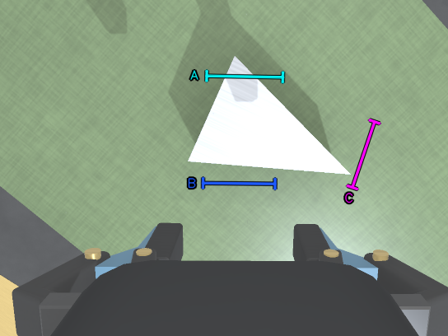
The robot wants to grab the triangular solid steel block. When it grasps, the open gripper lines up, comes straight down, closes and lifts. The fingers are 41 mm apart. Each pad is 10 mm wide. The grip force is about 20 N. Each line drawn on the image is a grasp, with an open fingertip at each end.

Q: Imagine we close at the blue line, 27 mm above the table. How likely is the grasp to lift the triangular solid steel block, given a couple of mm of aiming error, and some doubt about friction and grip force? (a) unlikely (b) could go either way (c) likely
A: a
